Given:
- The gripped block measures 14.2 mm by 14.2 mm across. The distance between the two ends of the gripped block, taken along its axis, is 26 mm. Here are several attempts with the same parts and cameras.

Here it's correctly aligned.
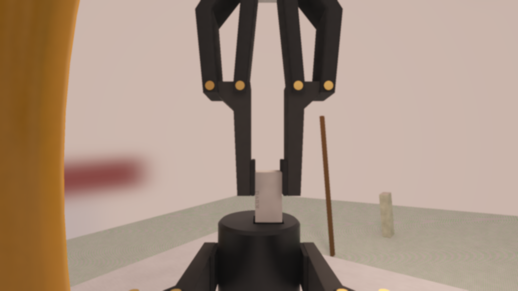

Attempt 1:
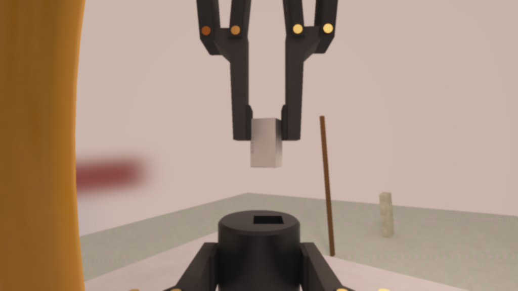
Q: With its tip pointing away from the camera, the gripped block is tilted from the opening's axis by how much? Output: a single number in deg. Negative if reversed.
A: 0
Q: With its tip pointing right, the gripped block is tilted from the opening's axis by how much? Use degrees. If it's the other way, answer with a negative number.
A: 0
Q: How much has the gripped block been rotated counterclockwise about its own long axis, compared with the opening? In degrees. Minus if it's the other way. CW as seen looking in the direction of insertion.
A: -20
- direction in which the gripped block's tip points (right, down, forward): [0.00, 1.00, -0.02]

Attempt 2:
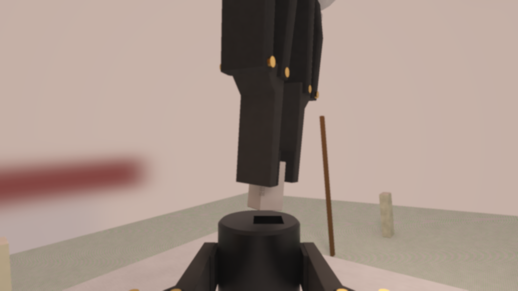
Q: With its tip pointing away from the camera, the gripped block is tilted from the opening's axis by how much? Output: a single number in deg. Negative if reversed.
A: -6
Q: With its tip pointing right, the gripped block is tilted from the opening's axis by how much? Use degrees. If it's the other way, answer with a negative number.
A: -4
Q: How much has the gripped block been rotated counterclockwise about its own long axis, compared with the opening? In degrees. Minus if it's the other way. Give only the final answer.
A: 30
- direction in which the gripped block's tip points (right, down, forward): [-0.08, 0.99, -0.12]

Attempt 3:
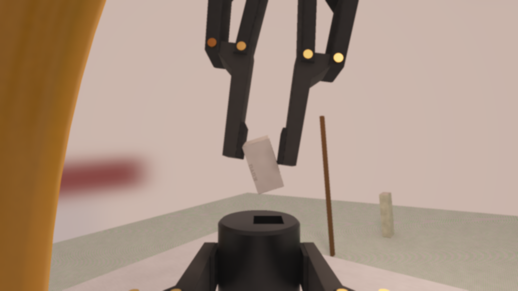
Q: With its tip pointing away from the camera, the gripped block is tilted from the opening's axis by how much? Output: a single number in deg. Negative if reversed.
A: 11
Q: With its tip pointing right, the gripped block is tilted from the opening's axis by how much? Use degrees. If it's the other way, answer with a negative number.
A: 17
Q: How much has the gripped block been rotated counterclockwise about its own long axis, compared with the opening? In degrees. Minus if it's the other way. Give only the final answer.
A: -2
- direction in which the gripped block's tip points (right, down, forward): [0.31, 0.94, 0.16]

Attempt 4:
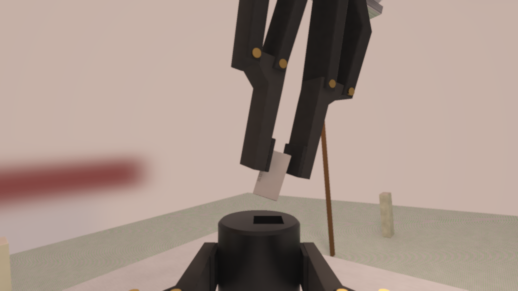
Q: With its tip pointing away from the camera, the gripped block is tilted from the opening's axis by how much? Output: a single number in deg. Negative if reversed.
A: 0
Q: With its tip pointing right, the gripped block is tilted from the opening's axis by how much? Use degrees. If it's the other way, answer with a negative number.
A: -17
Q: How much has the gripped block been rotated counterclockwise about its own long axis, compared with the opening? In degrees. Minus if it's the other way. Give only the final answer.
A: -2
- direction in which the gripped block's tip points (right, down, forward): [-0.30, 0.95, 0.00]

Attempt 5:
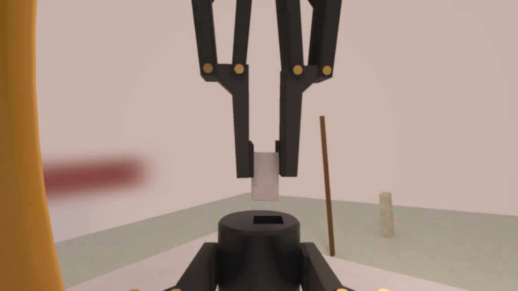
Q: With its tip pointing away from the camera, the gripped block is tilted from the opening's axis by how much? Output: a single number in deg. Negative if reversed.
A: -6
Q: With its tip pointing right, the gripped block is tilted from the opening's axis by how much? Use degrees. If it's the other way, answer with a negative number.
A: 0
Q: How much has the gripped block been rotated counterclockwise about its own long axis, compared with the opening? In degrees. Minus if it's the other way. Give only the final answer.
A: 6
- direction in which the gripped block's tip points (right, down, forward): [-0.01, 0.99, -0.12]

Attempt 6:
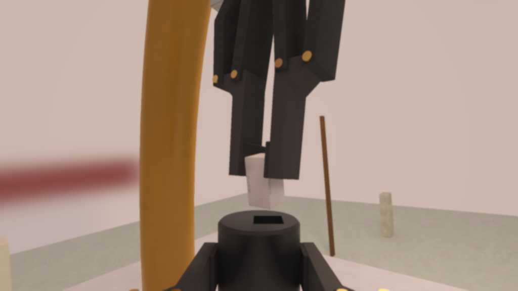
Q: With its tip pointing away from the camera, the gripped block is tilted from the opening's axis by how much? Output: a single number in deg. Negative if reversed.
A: 7
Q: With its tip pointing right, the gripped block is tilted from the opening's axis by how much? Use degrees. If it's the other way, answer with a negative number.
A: 4
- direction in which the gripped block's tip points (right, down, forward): [0.08, 0.99, 0.10]
